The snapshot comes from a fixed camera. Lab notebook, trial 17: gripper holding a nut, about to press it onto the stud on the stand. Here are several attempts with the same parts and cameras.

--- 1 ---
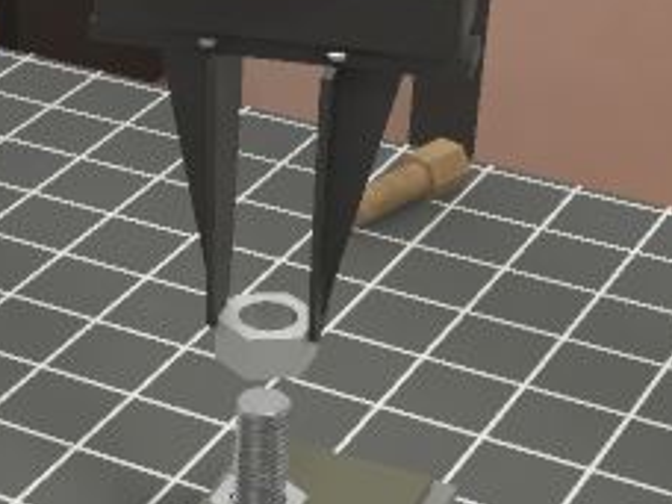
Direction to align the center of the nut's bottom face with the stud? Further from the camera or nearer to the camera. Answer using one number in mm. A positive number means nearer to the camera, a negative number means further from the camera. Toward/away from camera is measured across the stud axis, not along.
0.0

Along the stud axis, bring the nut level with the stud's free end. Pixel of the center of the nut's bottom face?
[263, 400]

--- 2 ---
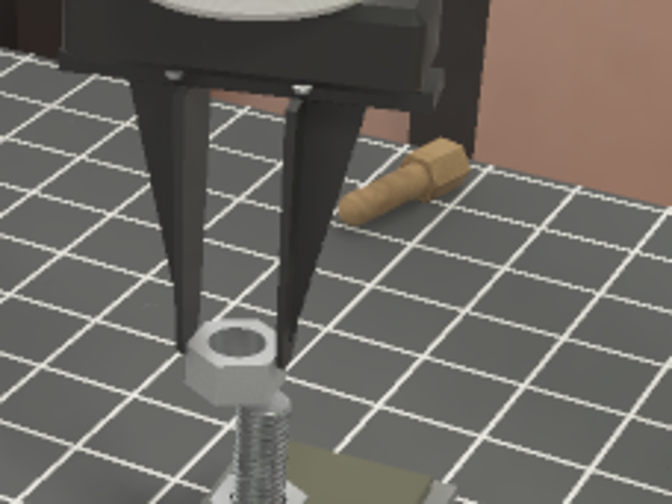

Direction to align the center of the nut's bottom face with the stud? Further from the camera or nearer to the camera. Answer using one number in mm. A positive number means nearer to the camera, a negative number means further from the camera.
0.9

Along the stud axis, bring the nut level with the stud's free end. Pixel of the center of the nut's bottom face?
[234, 397]

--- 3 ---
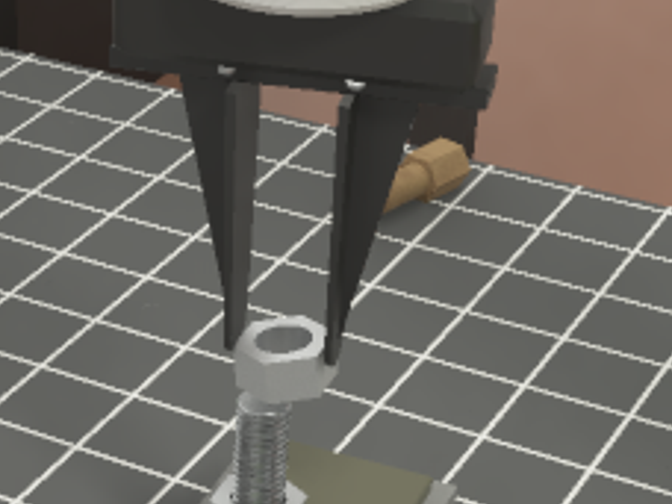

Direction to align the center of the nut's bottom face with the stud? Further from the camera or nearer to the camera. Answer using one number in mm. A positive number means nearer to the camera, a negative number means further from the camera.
0.9

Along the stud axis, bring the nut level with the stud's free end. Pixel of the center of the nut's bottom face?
[285, 400]

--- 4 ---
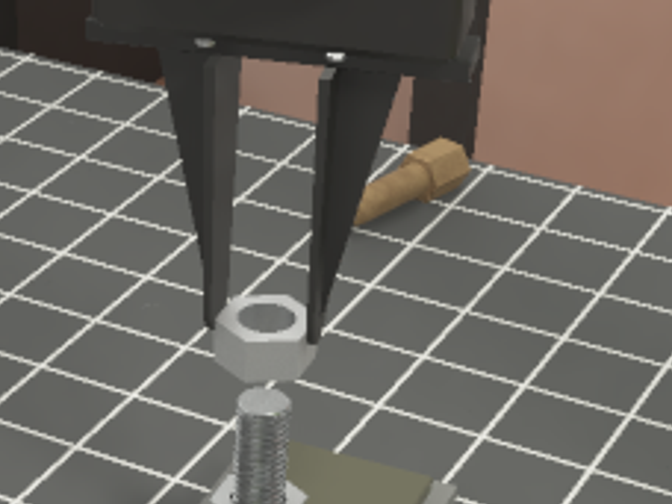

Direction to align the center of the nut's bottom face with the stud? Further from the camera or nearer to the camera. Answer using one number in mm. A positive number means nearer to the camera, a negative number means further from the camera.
-3.1

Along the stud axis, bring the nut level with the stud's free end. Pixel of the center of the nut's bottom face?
[261, 406]

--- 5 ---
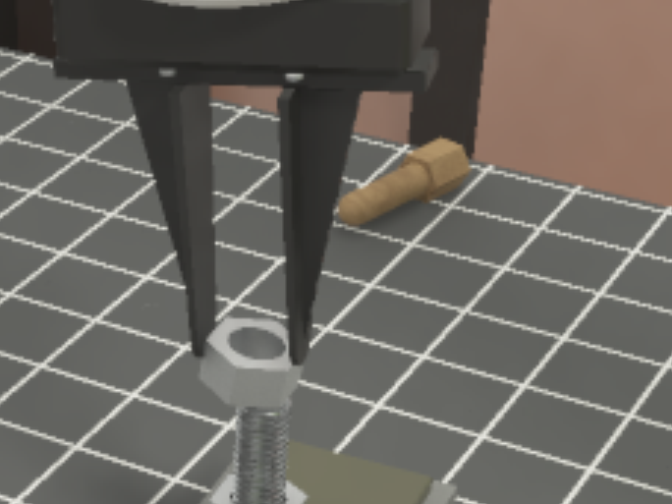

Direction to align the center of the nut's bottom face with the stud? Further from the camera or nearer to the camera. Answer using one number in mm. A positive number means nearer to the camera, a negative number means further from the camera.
0.6

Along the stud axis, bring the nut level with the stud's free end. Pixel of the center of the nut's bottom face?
[247, 398]

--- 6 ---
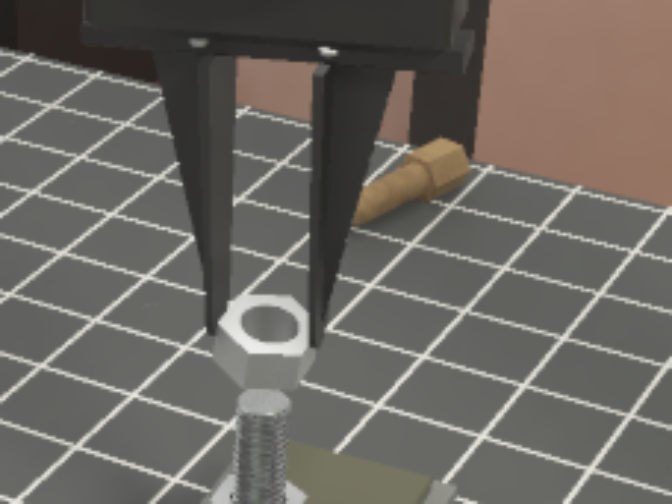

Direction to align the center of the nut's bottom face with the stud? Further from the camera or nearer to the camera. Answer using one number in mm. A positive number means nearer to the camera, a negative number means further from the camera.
-4.3

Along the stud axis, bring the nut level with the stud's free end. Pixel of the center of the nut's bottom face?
[260, 408]

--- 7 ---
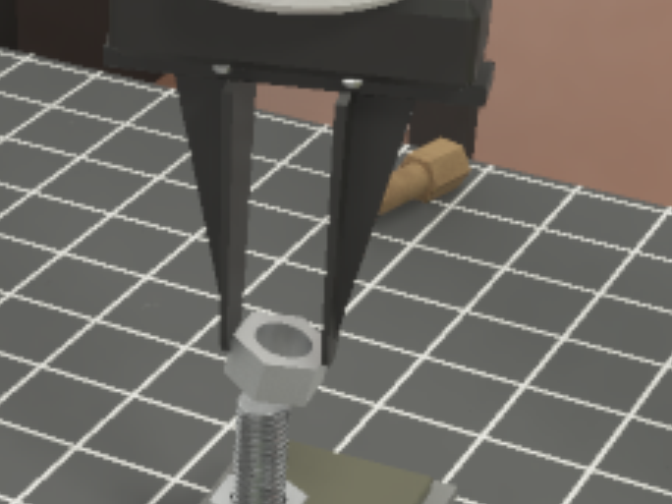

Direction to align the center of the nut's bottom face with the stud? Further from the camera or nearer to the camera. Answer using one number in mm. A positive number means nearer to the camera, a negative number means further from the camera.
-1.6

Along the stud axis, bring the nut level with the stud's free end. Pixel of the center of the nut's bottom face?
[271, 403]

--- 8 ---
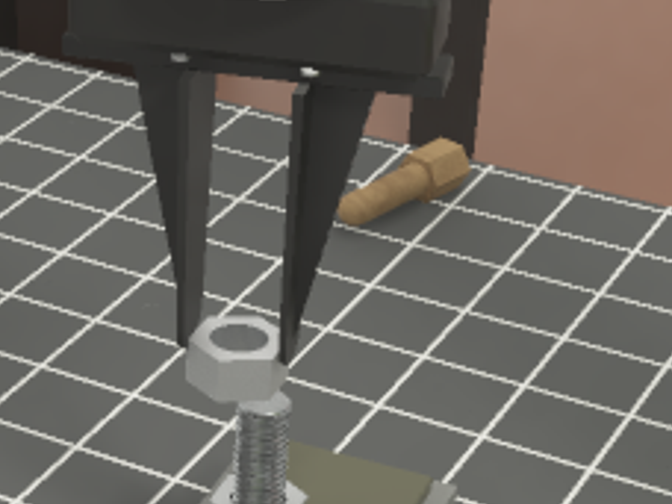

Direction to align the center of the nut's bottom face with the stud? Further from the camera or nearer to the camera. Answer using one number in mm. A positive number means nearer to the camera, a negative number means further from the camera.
-7.6

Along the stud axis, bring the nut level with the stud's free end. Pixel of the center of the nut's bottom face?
[235, 413]
